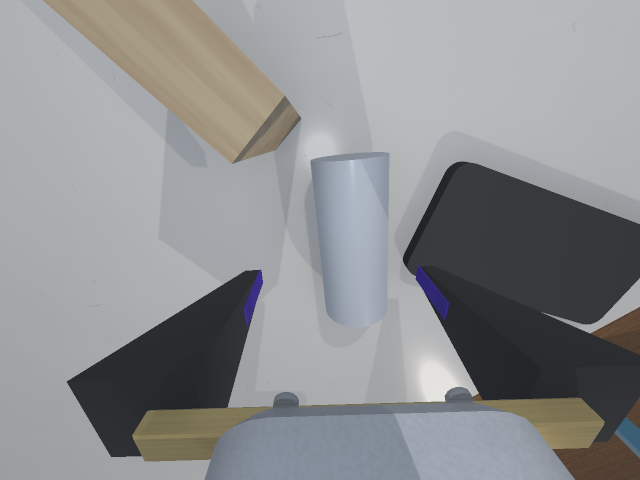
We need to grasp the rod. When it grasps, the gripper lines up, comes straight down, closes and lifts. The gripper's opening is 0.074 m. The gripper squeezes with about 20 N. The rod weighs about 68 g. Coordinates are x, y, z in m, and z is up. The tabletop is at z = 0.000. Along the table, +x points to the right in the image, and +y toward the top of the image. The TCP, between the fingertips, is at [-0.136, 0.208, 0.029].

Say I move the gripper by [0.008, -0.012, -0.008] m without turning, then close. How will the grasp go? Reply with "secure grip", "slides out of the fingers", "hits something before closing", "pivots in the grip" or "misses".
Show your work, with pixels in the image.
Open fingertips: [282, 287] and [422, 284]
Their height above the table: 0.021 m
Way in: clear.
The fingers overlap it by 0.013 m from their tips.
Width at the pads: 0.032 m
Once gripped, the pads press on it about 15° from head-on.
Weight: about 68 g
Center of mass: [352, 240], 0.025 m horizontally from the middle of where it's gripped
The pads can hold that.
Answer: secure grip

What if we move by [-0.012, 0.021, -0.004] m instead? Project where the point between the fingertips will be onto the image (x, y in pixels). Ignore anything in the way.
[314, 230]

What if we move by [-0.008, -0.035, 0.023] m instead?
[324, 367]

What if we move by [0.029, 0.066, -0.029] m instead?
[397, 126]

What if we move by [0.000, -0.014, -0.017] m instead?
[335, 280]

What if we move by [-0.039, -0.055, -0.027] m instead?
[275, 325]

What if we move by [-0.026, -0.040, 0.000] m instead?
[289, 338]
